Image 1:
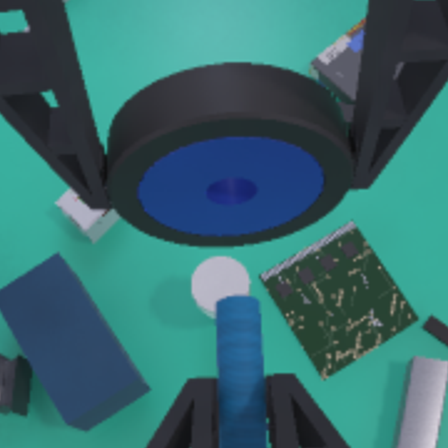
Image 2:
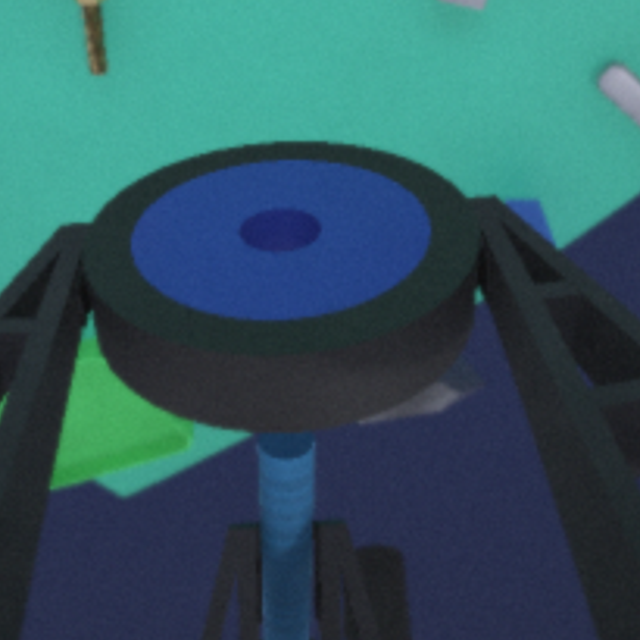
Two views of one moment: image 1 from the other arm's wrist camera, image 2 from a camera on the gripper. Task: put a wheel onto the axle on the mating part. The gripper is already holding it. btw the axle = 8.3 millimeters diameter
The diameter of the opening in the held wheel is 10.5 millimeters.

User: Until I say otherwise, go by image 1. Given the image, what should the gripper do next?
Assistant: It's lined up and straight, so slide it straight on.
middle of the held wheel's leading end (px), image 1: (231, 191)
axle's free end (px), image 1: (237, 304)
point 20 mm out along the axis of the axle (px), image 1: (232, 210)
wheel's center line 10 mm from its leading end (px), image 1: (227, 151)
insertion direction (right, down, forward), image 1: [0.00, 0.82, -0.58]
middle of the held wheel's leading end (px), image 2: (284, 307)
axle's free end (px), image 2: (286, 440)
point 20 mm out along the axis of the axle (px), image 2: (285, 336)
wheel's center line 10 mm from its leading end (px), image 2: (281, 244)
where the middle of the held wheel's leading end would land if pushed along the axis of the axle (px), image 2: (286, 438)
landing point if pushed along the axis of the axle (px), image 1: (237, 305)

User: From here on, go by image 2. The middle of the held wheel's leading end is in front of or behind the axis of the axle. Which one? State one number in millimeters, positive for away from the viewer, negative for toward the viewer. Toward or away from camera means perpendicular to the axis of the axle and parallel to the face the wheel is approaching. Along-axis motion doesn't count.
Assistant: 0

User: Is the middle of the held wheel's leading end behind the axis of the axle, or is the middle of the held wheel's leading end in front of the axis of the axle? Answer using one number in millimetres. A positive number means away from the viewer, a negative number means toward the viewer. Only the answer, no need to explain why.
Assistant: 0
